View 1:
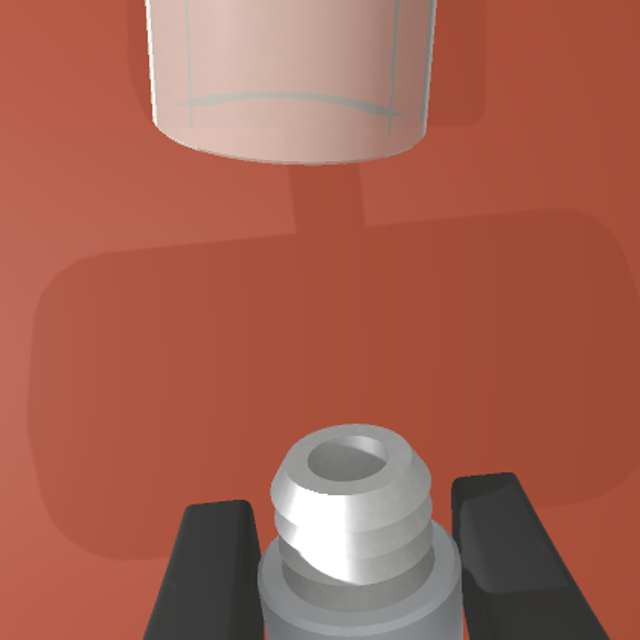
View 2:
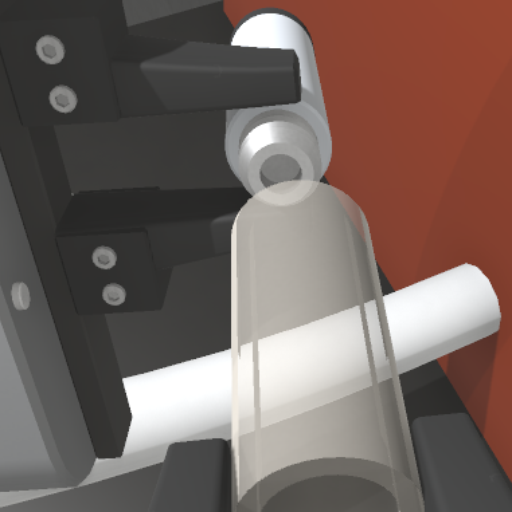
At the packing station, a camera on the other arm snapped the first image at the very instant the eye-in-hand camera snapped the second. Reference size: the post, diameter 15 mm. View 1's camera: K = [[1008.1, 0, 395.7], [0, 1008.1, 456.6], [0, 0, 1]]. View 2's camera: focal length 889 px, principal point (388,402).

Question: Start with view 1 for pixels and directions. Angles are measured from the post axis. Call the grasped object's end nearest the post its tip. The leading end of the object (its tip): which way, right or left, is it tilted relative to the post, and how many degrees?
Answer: Left, 7.2°

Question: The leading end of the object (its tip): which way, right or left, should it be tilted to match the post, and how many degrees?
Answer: Right, 7.2°

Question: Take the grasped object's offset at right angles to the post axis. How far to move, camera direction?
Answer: 2.4 mm toward the camera.
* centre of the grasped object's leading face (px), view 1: (291,124)
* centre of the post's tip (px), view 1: (348,457)
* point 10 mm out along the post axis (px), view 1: (338,361)
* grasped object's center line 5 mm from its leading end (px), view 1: (292,55)
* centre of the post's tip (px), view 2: (280,174)
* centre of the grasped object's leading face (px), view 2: (301,240)
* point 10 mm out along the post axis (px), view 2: (282,197)
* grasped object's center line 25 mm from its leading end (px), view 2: (312,348)
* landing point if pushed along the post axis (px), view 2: (293,163)
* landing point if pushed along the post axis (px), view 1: (327,445)
